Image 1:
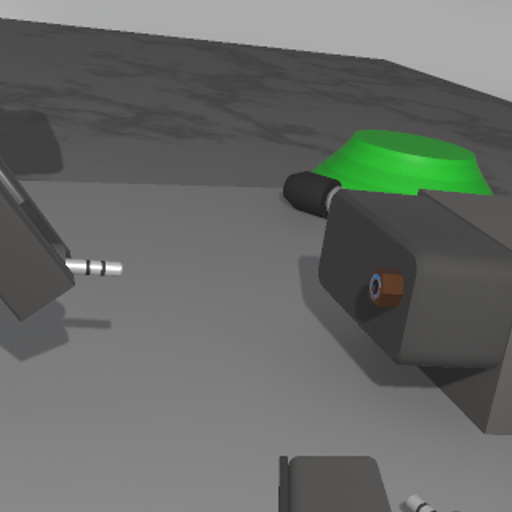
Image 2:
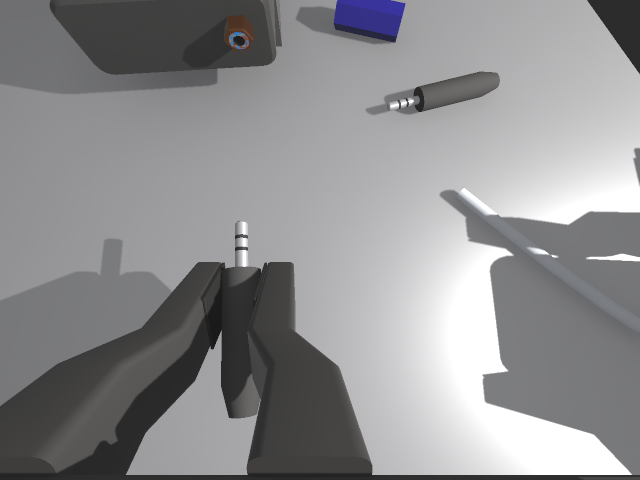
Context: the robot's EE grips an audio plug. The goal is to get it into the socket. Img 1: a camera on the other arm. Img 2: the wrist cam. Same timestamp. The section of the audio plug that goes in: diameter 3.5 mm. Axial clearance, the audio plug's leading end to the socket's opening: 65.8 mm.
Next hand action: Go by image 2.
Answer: Move the audio plug 0.5 mm to the far side. Then guide it straight in.
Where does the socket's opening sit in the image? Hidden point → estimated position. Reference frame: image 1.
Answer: [375, 286]
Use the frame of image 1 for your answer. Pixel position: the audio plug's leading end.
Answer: [122, 269]
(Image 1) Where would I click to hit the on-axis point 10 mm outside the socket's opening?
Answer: [339, 284]
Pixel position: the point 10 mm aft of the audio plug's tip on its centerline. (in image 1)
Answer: [79, 266]
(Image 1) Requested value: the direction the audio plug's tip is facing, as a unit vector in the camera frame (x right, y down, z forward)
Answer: [0.94, 0.03, 0.33]
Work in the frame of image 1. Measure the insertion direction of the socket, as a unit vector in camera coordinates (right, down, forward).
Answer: [0.94, 0.03, 0.33]
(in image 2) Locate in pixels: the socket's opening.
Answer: [239, 40]
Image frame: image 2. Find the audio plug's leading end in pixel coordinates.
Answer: [241, 222]
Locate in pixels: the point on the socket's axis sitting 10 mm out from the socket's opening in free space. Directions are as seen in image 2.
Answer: [239, 64]
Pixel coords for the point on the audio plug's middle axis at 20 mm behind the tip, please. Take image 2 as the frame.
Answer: [242, 292]
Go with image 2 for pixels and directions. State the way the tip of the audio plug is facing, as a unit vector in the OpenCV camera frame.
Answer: [-0.07, -0.96, 0.28]
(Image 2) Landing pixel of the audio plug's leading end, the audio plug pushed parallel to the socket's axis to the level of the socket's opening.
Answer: [239, 39]
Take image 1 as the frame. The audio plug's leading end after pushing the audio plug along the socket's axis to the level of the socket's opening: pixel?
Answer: [376, 285]
